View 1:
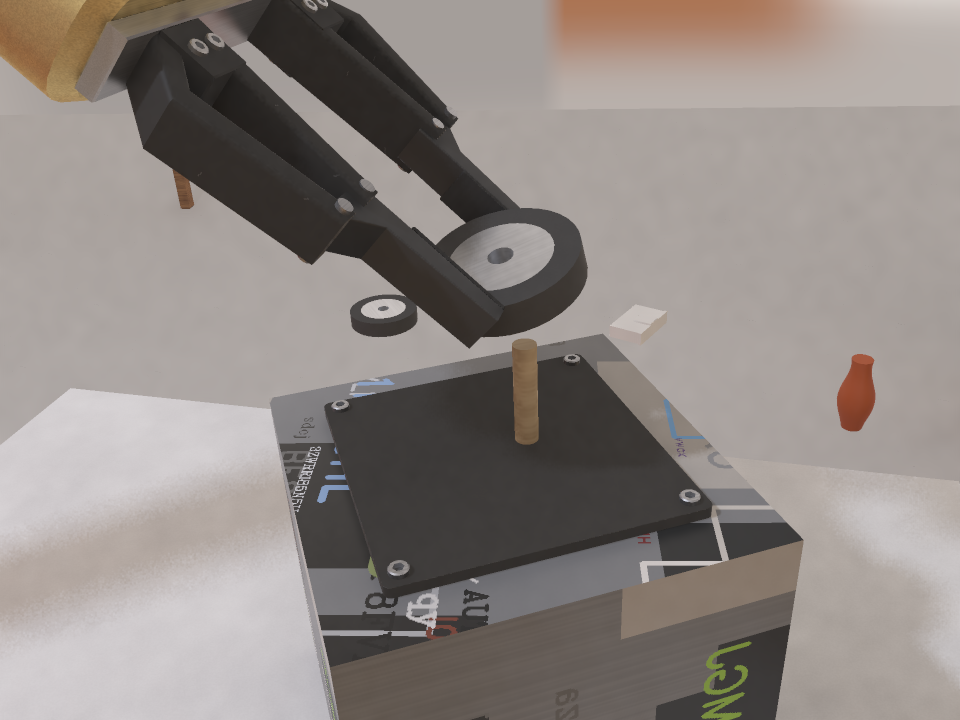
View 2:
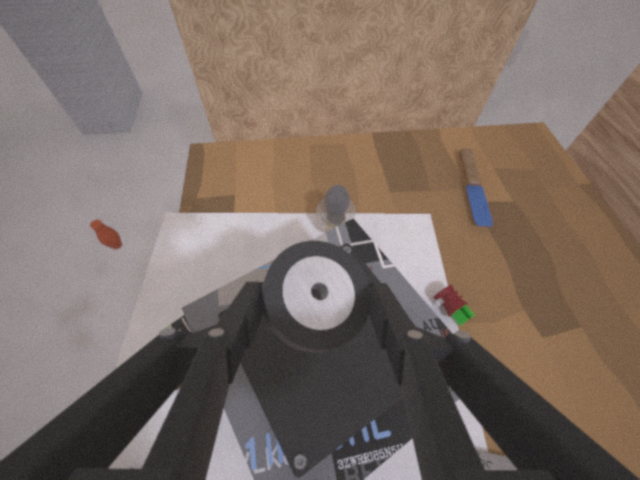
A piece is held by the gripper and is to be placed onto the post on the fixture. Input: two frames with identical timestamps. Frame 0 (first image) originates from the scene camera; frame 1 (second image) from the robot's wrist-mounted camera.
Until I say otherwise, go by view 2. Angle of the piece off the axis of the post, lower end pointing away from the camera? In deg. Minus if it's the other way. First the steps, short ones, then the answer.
Lower end at (313, 297)
10 mm back along its center line: (318, 292)
If it were straight, that would be at (313, 288)
The difference has a component of 3.1 px towards the camera
At about 2.1 px/mm, that's 3.1 / 2.1 = 1.5 mm
Its top leans asin(1.5 / 10) = 9° that way, so its lower end points away from the camera
Answer: 9

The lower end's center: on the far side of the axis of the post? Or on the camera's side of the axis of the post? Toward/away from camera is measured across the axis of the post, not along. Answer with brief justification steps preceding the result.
View 2: lower end at (313, 297), post at (313, 304)
View 1: lower end at (509, 285), post at (524, 344)
Let g be the gap along the axis, d the offset away from view 2's camera, and s the offset to the right in view 2
s ≈ -0.1 mm
In view 2 it looks 3.3 mm out along the axis: 0.36 g + 0.93 d = 3.3
In view 1 it looks 18.1 mm out along the axis: 0.88 g - 0.1 d - 0.46 s = 18.1
Solving: g = 20.0 mm, d = -4.2 mm
Answer: Camera's side

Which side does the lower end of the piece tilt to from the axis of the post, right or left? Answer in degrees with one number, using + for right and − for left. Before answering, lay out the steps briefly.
Lower end at (313, 297)
10 mm back along its center line: (318, 292)
If it were straight, that would be at (313, 288)
The difference has a component of 5.8 px right
At about 2.27 px/mm, that's 5.8 / 2.27 = 2.6 mm
Its top leans asin(2.6 / 10) = 15° that way, so its lower end points left
Answer: -15
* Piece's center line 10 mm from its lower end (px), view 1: (501, 259)
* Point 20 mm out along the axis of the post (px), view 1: (522, 286)
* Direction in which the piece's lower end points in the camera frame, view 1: [0.25, 0.72, 0.64]
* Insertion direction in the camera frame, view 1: [0.05, 0.87, 0.48]
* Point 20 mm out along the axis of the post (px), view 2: (313, 289)
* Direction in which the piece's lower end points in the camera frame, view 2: [-0.27, 0.40, 0.88]
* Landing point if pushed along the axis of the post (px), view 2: (313, 312)
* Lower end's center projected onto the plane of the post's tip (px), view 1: (511, 343)

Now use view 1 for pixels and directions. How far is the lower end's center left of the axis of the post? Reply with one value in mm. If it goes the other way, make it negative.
4.1
